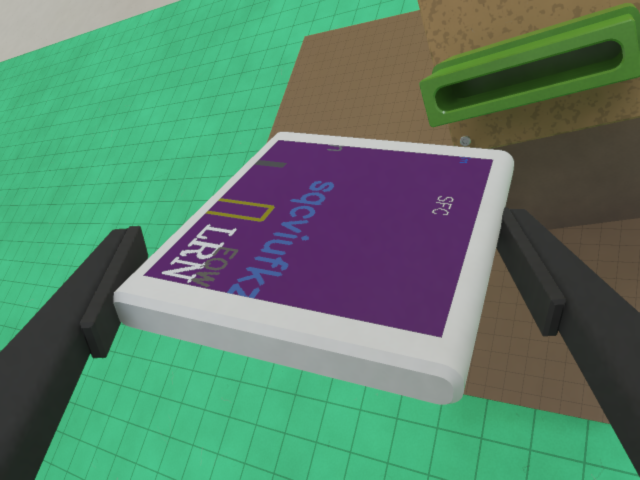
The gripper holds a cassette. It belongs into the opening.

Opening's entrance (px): (521, 79)
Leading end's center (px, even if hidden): (385, 153)
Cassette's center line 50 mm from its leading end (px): (286, 312)
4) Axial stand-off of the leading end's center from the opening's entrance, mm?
Unclear when looking along the axis: about 62 to 81 mm. A look from the side would settle it.
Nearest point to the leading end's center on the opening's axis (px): (476, 134)
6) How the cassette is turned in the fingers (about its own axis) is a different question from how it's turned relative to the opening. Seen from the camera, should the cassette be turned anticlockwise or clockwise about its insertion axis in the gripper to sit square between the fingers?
Clockwise
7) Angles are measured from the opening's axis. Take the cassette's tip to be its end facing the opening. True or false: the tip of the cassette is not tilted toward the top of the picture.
False
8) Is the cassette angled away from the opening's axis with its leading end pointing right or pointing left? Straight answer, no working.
Left
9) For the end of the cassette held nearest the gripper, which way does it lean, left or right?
right
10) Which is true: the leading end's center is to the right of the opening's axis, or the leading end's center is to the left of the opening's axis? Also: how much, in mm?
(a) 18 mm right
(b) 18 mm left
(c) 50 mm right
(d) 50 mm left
b
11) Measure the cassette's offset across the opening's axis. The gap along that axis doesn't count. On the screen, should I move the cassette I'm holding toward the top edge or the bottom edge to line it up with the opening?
top
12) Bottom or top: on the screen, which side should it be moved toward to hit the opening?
top
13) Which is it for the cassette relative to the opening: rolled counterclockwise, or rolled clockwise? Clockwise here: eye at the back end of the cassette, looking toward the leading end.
Clockwise
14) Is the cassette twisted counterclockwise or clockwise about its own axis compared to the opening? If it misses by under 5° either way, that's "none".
Clockwise
